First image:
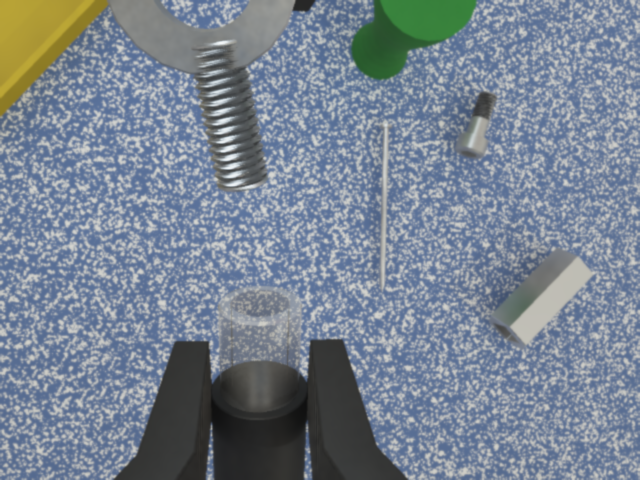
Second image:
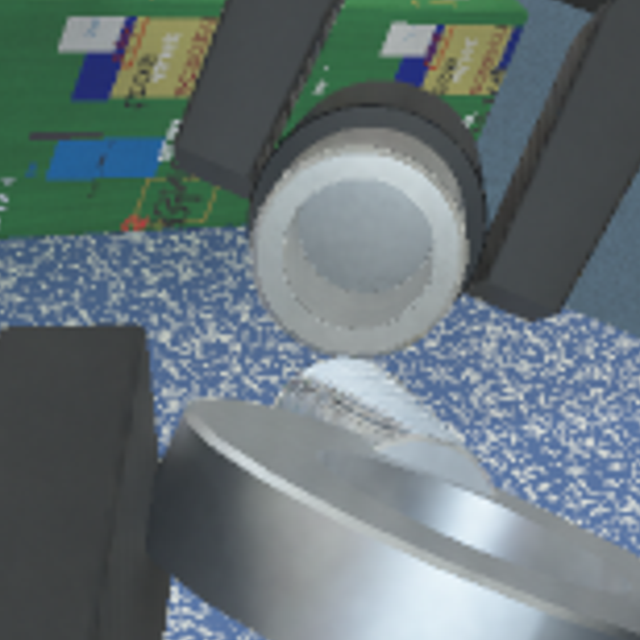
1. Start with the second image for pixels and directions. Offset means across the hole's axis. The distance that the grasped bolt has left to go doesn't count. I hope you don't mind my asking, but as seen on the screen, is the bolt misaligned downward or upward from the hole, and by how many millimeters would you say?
Downward, 6.8 mm
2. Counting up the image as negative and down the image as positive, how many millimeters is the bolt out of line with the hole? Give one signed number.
+6.8 mm
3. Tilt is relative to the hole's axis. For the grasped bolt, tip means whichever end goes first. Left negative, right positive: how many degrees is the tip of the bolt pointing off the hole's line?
-11.3°
